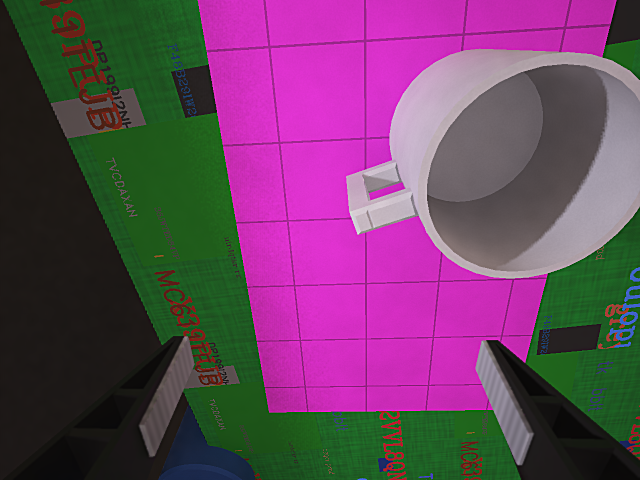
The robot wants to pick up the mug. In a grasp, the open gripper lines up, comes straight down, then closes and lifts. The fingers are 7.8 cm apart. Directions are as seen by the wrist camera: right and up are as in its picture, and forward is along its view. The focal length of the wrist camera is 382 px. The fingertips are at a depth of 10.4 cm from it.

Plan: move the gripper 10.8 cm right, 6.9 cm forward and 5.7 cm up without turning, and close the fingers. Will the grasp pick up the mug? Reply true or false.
true

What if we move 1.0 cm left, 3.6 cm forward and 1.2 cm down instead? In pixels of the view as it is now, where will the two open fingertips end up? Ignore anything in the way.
(197, 355) and (408, 357)

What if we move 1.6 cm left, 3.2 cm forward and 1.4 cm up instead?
(176, 285) and (394, 287)

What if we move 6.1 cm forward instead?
(238, 310) and (419, 311)

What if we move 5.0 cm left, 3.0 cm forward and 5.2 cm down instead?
(78, 473) and (298, 479)
